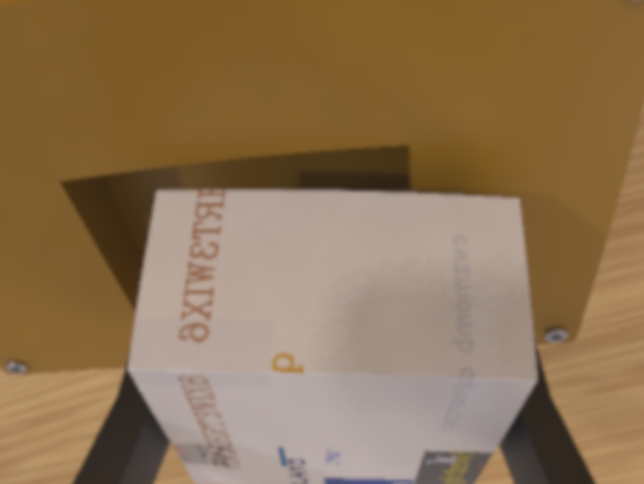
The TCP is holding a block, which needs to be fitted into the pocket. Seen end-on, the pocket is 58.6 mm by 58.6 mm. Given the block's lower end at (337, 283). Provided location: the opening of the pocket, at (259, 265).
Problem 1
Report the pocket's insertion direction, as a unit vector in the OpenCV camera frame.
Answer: [0.00, -0.90, 0.44]

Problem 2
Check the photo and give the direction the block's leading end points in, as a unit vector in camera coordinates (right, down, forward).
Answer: [0.04, -0.93, 0.37]

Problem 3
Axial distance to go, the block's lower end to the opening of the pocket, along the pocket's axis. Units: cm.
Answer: 0.31 cm

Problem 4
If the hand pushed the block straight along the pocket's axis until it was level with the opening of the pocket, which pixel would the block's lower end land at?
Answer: (337, 270)

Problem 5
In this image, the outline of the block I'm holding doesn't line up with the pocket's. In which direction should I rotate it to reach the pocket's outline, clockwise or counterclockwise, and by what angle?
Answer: Counterclockwise, 6.0°.

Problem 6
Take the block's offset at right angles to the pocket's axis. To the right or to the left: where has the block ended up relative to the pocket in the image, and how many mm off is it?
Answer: To the right, 14.7 mm

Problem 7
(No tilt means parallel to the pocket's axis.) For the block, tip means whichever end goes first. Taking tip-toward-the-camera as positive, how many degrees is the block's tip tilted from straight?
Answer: 4.2 degrees

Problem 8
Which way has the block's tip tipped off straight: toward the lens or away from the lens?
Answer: Toward the lens, by 4.2°.

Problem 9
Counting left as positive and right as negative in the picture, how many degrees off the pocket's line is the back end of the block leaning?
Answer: 1.7°

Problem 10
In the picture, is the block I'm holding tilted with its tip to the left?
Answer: No

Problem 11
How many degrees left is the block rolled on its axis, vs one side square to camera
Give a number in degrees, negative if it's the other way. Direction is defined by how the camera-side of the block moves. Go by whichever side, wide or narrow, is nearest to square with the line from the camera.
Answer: 0.8
